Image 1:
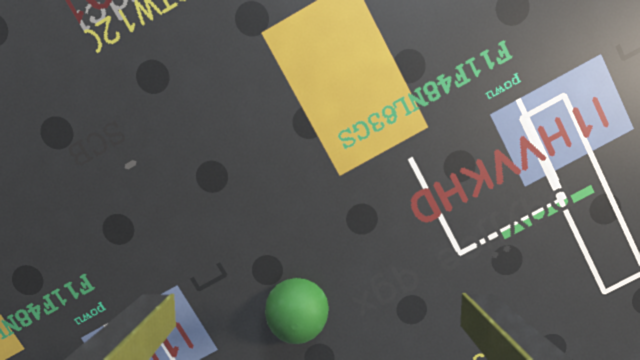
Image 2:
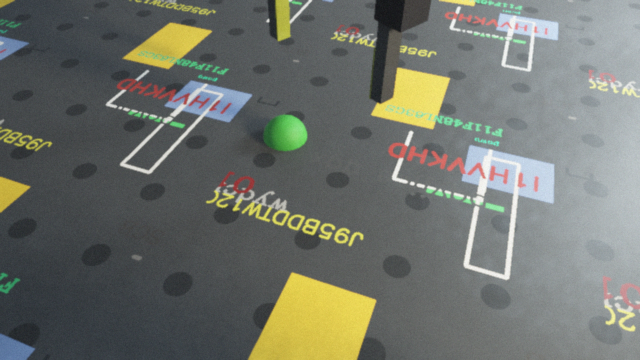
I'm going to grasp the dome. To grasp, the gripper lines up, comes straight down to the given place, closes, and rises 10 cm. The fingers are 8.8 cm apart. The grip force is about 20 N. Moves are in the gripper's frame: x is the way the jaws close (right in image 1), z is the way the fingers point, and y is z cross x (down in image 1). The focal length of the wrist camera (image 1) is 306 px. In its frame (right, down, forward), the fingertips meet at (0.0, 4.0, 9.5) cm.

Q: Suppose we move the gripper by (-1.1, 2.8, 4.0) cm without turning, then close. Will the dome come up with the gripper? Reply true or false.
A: false

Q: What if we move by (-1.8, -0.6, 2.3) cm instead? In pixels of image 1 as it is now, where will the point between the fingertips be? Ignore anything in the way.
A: (270, 264)

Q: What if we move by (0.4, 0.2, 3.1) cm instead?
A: (328, 273)

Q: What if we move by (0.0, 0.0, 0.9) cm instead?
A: (319, 295)

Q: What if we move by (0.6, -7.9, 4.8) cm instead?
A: (331, 81)

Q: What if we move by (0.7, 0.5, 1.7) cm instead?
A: (336, 298)

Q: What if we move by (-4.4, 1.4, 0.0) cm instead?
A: (178, 351)
